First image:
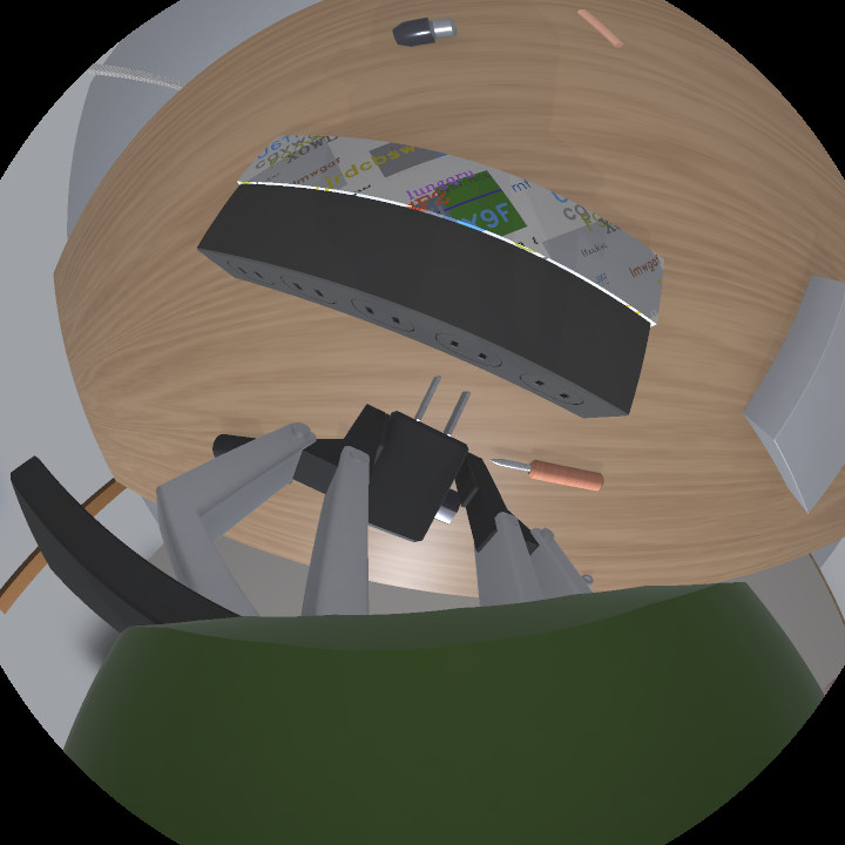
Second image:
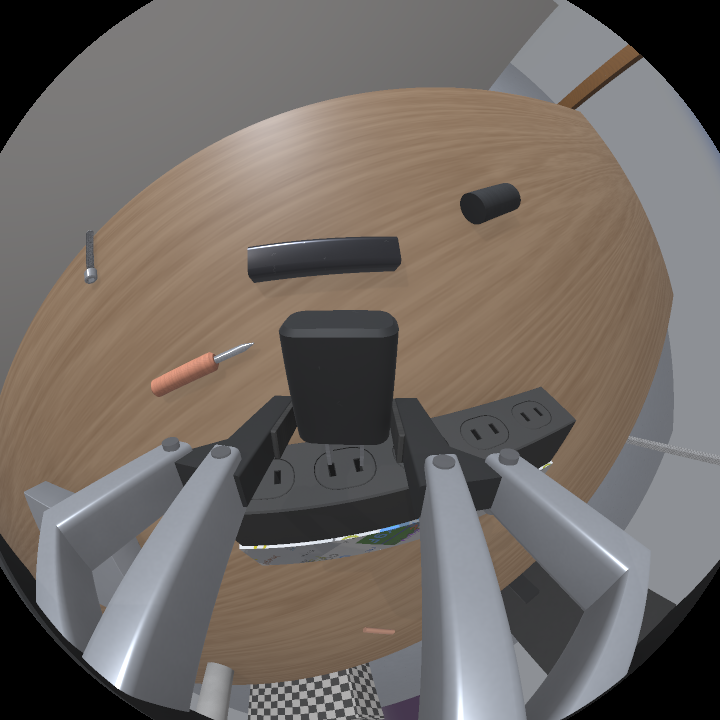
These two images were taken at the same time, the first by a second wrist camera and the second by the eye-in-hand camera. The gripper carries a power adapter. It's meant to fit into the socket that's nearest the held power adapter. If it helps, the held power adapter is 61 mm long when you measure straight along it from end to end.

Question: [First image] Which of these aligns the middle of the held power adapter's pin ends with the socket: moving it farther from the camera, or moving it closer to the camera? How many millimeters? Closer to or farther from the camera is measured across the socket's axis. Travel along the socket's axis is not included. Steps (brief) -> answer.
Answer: The first image: tip at (452,384), socket at (468,350)
The second image: tip at (346,460), socket at (345,467)
Let g be the gap along the axis, d the offset away from the first image's camera, and s the offset to the right in the first image
s ≈ -0.3 mm
In the first image it looks 14.1 mm out along the axis: 0.96 g + 0.27 d = 14.1
In the second image it looks 2.9 mm out along the axis: 0.57 g + 0.82 d - 0.06 s = 2.9
Solving: g = 17.0 mm, d = -8.3 mm
Final answer: Farther, 8.3 mm
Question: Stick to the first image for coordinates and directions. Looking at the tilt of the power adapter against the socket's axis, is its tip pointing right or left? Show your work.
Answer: Tip at (452,384)
50 mm back along its center line: (395,501)
If it were straight, that would be at (399,503)
The difference has a component of 4.7 px left
At about 2.6 px/mm, that's 4.7 / 2.6 = 1.8 mm
Its tail end leans asin(1.8 / 50) = 2° that way, so its tip points right
Final answer: Right
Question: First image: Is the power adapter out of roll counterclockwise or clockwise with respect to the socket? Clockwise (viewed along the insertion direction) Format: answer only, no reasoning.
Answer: Clockwise
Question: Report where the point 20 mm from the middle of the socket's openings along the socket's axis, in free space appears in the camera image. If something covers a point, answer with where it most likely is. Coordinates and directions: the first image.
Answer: (449,394)
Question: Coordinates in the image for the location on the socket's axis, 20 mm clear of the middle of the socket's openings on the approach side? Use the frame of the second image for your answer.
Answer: (341,440)
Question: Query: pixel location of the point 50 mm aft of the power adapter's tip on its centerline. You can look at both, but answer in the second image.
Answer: (340,353)
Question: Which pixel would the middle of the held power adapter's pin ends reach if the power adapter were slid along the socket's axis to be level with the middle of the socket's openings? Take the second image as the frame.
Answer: (349,481)
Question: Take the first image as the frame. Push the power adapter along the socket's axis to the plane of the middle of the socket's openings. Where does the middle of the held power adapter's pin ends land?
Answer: (469,344)
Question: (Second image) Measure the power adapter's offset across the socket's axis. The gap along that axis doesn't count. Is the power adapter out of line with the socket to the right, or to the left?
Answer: right
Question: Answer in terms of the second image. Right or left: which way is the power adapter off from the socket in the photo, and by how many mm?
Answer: Right, 1.0 mm
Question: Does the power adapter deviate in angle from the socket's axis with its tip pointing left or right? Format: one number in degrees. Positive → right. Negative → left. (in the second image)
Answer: -2
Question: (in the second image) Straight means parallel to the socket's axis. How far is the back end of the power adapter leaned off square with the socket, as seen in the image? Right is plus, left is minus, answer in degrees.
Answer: 2°
